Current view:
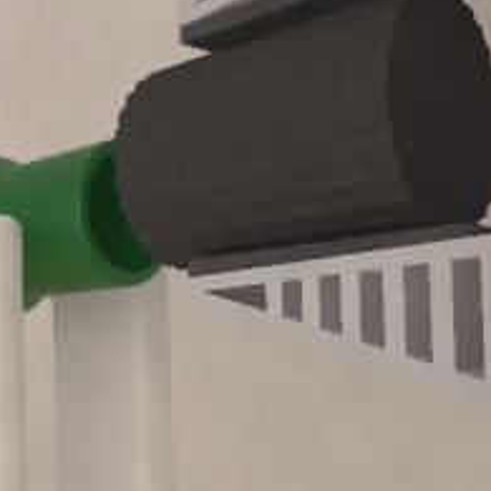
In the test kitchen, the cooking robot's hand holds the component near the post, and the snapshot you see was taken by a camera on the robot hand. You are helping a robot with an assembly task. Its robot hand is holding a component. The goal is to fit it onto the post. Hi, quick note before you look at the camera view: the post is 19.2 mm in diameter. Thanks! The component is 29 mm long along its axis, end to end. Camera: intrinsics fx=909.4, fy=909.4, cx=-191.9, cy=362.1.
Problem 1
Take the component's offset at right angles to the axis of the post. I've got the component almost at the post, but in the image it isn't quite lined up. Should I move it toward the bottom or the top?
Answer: bottom
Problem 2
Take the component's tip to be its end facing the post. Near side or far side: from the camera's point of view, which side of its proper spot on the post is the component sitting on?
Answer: Near side
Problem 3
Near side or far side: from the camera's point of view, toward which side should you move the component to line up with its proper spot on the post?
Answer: Far side
